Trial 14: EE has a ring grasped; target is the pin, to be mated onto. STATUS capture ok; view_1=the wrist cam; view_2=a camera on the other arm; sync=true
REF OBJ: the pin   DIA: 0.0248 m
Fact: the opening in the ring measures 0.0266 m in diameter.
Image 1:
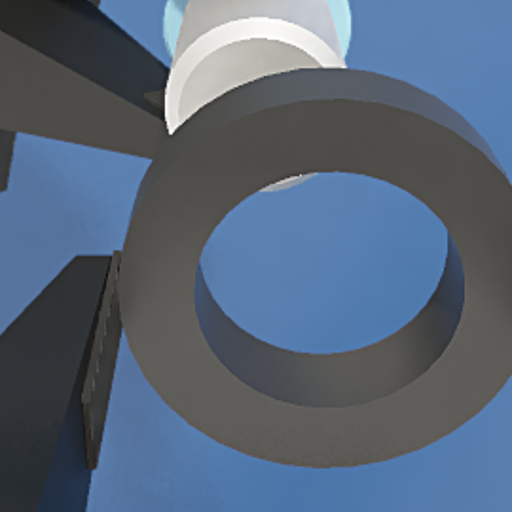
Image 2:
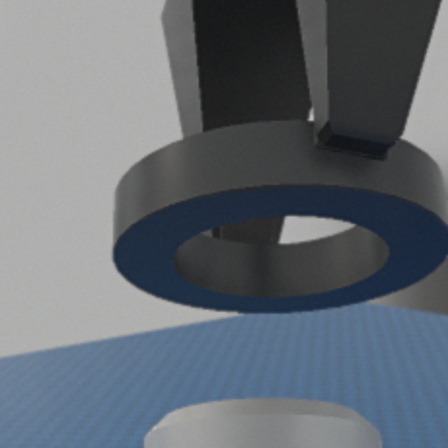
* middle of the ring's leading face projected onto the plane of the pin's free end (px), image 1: [309, 152]

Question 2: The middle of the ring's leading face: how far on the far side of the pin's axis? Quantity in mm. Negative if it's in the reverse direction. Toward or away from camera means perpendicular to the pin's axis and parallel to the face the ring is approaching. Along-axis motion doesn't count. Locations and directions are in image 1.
6

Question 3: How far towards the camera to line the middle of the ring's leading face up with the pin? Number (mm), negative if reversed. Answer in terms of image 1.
6
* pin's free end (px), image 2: [260, 420]
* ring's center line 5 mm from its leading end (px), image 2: [277, 224]
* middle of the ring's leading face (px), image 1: [322, 247]
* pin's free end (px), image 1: [259, 113]
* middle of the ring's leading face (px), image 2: [279, 261]
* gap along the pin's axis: 21 mm
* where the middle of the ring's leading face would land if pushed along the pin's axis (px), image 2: [289, 435]
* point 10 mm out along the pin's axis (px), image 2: [256, 330]
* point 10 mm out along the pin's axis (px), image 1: [259, 150]
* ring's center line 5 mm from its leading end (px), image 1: [326, 276]

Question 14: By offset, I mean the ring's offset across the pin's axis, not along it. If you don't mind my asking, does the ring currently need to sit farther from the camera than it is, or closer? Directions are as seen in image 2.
closer

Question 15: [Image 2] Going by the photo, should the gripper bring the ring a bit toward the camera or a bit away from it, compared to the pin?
A bit toward the camera, 8 mm.
